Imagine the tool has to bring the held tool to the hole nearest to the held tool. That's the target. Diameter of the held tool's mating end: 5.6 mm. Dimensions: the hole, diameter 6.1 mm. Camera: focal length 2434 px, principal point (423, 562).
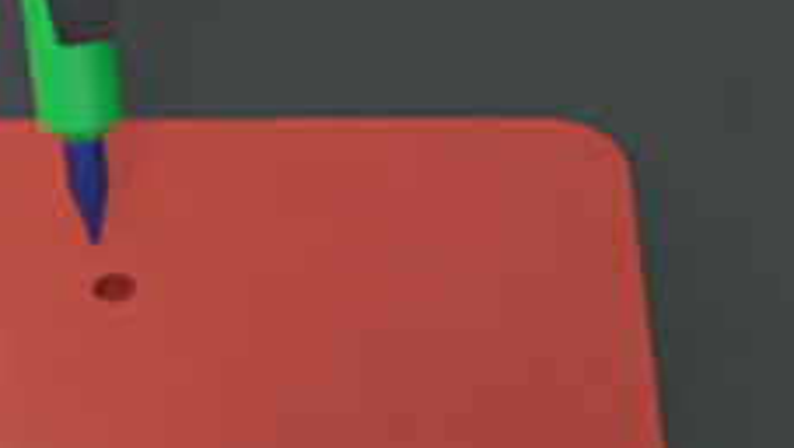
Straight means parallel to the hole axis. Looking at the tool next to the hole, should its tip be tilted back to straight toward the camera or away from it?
Its tip should be tilted back away from the camera.

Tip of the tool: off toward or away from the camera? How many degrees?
Toward, 21°

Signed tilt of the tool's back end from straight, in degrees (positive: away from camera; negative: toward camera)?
+21°

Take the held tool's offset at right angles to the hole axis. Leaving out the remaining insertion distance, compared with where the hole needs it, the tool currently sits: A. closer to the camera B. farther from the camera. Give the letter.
A

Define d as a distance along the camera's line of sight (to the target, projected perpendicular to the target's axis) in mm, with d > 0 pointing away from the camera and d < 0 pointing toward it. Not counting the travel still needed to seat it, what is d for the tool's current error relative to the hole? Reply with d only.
-1.5

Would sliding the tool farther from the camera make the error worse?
No

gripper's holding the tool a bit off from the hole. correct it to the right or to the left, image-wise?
to the right

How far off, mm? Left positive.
1.9 mm

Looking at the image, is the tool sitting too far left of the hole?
Yes
